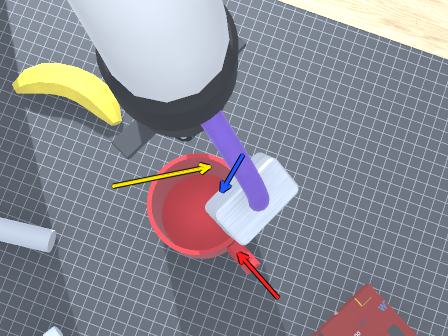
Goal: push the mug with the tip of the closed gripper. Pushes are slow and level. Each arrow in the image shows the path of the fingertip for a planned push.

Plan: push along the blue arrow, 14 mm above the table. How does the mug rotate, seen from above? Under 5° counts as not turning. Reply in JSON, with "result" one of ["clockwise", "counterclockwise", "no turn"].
{"result": "no turn"}
